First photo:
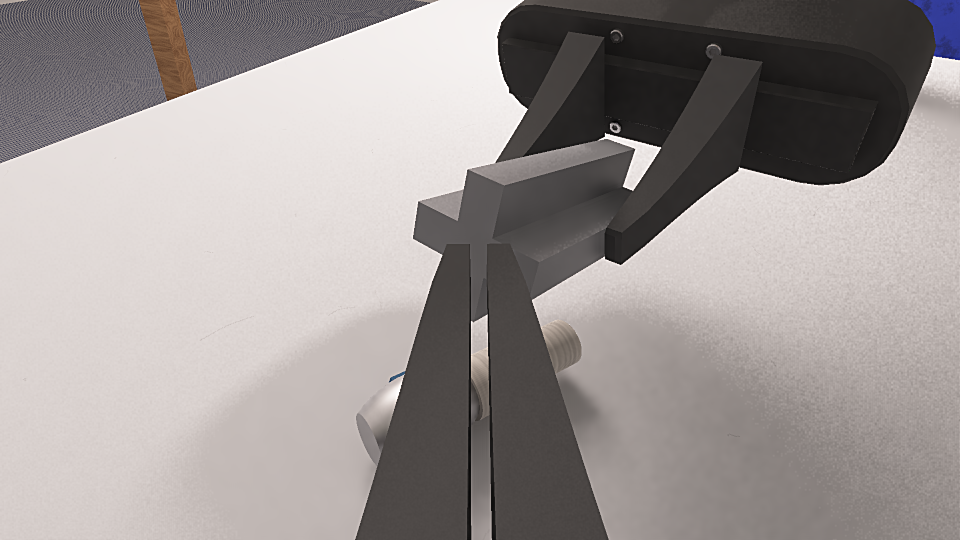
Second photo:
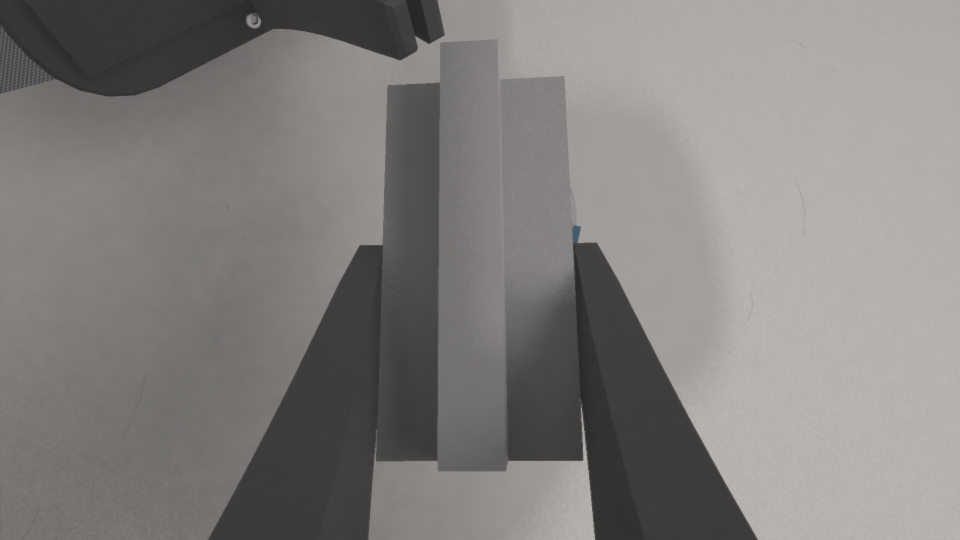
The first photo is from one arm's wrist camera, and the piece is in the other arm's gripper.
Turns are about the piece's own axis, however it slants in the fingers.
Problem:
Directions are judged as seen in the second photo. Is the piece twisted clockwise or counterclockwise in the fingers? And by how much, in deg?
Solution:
Counterclockwise, 4 deg

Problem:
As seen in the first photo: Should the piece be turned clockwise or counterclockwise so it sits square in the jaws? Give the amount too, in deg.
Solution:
Counterclockwise, 4 deg

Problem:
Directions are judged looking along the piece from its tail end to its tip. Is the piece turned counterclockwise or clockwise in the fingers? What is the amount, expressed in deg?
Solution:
Counterclockwise, 4 deg

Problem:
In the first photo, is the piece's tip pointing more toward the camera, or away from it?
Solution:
Toward
